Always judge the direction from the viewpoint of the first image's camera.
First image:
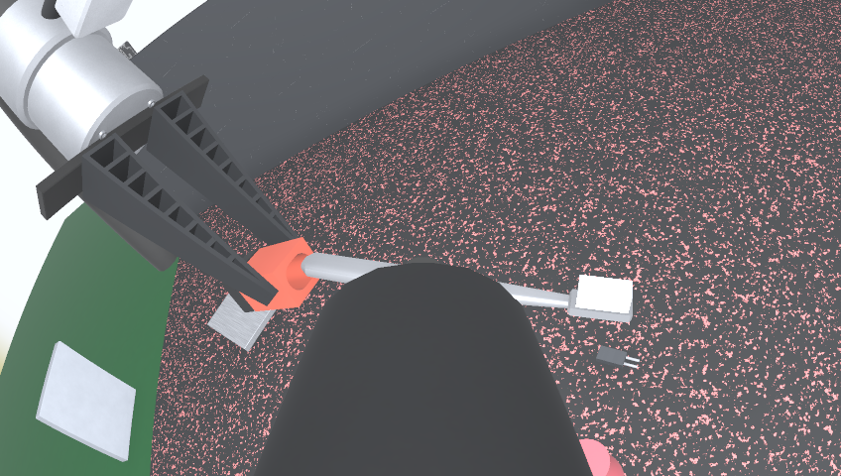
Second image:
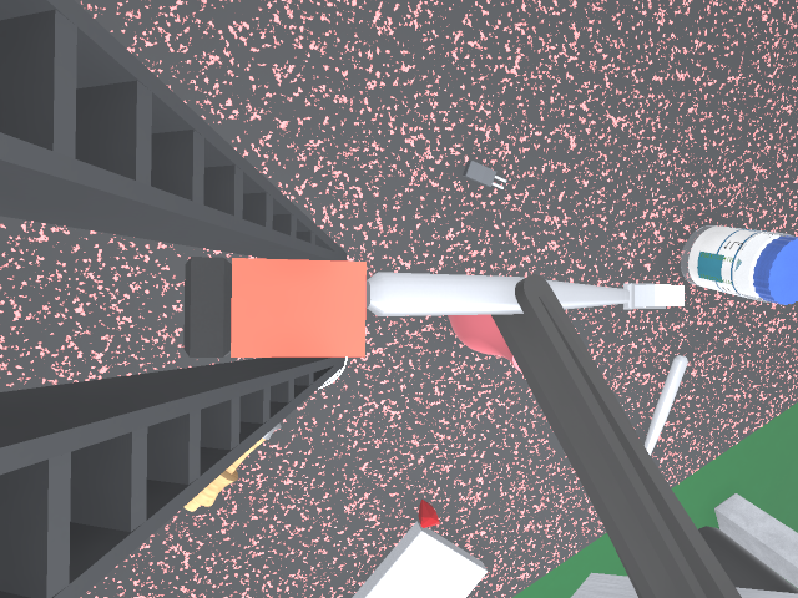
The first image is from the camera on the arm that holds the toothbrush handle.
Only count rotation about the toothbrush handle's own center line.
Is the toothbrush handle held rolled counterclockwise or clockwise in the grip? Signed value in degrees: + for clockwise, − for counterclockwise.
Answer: -20
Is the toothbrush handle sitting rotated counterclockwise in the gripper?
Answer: yes
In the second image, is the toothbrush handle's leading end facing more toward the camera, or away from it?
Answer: toward
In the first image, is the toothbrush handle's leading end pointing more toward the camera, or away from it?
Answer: away
